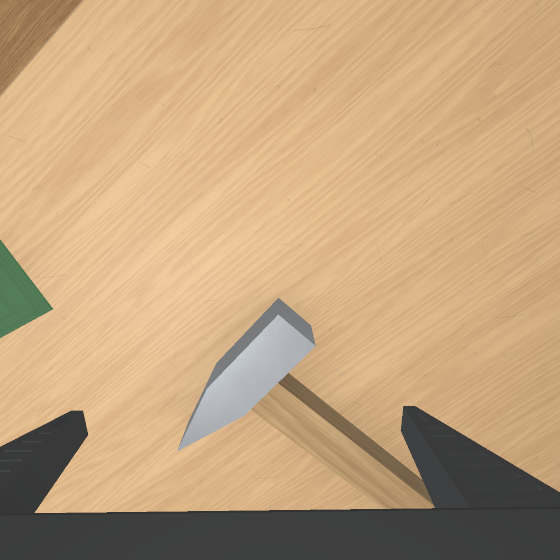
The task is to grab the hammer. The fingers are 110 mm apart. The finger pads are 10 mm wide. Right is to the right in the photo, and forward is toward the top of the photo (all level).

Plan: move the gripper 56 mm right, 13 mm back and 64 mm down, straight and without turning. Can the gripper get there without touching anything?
No.

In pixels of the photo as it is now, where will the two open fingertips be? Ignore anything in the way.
(259, 362) and (459, 359)

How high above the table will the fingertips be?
5 mm
